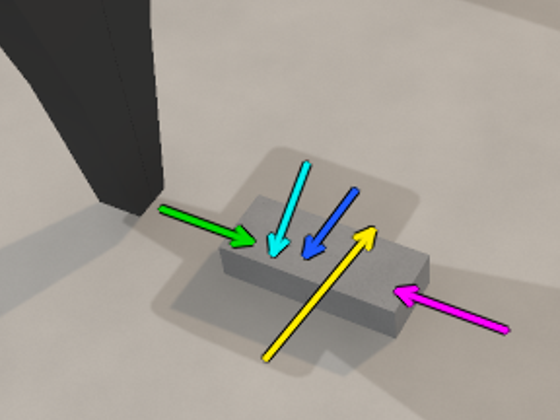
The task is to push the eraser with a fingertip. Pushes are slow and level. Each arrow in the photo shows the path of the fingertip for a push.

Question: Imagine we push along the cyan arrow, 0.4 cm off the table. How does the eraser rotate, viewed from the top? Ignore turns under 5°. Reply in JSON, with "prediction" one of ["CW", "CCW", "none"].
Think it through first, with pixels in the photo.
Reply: The push goes from [306, 164] to [273, 253].
In the photo, it goes mostly down.
The center of mass is at [325, 264].
The push's line passes left of the center of mass.
Pushing down, left of the center of mass, turns it counterclockwise.
Answer: {"prediction": "CCW"}
